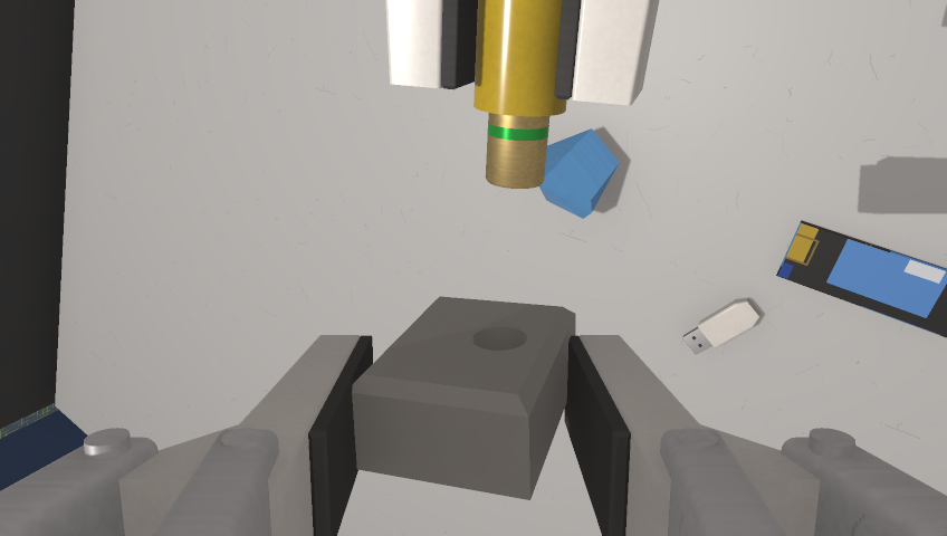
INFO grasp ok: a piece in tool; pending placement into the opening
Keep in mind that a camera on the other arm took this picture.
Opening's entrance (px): (499, 338)
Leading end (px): (514, 180)
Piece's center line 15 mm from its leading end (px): (521, 80)
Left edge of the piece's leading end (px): (486, 179)
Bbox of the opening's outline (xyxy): [472, 326, 527, 350]
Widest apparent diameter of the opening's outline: 55 px
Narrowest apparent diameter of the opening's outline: 24 px
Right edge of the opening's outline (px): (527, 337)
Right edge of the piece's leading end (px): (542, 182)
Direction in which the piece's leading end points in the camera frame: [-0.04, 0.92, 0.39]
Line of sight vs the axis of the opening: 64.7 deg
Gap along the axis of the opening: 26.8 mm
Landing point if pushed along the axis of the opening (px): (518, 339)

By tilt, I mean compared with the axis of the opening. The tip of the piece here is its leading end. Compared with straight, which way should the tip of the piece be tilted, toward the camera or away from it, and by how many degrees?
Toward the camera, 3.7°

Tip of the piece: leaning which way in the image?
Left

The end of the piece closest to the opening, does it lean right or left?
It leans left.
